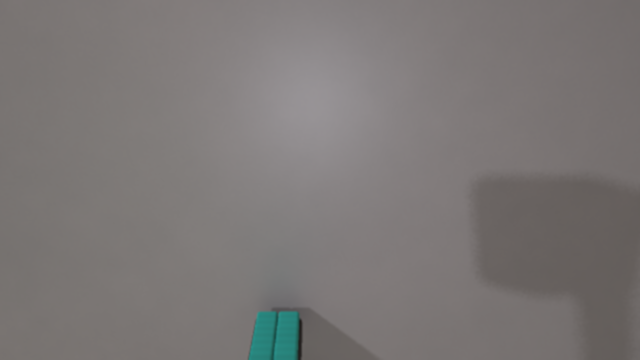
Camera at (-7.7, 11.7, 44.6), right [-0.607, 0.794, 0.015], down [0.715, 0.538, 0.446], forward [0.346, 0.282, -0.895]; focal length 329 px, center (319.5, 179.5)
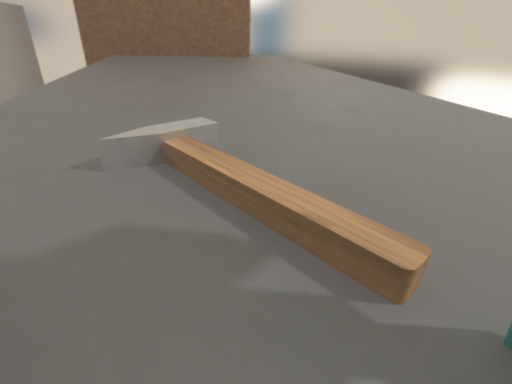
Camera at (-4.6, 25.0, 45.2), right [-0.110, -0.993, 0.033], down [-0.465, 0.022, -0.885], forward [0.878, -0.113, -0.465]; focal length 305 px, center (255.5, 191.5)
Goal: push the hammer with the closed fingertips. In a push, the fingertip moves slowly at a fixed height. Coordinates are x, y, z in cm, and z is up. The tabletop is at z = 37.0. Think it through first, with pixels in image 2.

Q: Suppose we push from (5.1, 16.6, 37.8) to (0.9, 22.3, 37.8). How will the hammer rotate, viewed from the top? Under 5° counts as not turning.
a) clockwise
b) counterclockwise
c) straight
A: Center of mass: (179, 145)
Path: (421, 236) to (320, 332)
Looking along the push, its line passes 15.5 cm left of the center of mass.
Pushing on the left turns it clockwise.
Answer: a
